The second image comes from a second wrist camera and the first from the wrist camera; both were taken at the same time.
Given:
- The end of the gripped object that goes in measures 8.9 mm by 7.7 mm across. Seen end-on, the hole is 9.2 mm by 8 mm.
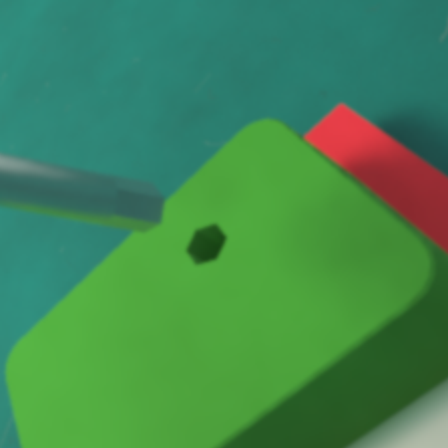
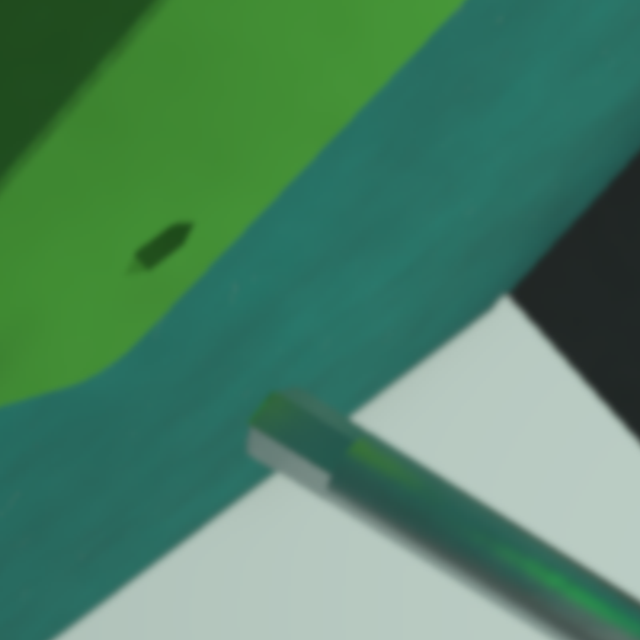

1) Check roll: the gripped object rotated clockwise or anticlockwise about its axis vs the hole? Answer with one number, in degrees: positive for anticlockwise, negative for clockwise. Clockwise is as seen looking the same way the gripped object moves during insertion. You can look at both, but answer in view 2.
0
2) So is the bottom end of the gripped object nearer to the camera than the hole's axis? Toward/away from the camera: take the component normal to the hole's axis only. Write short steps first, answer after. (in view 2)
View 2: leading end at (269, 417), hole at (160, 247)
View 1: leading end at (151, 208), hole at (206, 244)
Let g be the gap along the axis, d the offset away from view 2's camera, and s the offset downward in view 2
s ≈ 4.6 mm
In view 2 it looks 18.0 mm out along the axis: 0.96 g + 0.27 d = 18.0
In view 1 it looks 0.1 mm across the axis (down is positive): -0.67 d - 0.74 s = 0.1
Solving: g = 20.2 mm, d = -5.2 mm
Answer: Yes
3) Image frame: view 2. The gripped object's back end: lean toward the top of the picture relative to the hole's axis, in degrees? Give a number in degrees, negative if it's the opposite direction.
13
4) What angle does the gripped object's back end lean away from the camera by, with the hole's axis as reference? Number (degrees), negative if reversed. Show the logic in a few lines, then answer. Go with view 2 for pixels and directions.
If it were straight, the gripped object would be seen about 82° from end-on
It's seen about 68° from end-on
Its back end leans 82 - 68 = 14° nearer to the camera, so its leading end points further from the camera
Answer: -14
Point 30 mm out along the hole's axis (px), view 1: (91, 168)
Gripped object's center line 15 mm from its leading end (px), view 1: (76, 194)
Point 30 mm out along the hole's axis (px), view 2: (373, 460)
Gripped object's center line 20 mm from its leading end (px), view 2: (432, 518)
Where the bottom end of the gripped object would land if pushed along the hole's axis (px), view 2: (113, 264)
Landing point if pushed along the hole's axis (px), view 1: (229, 260)
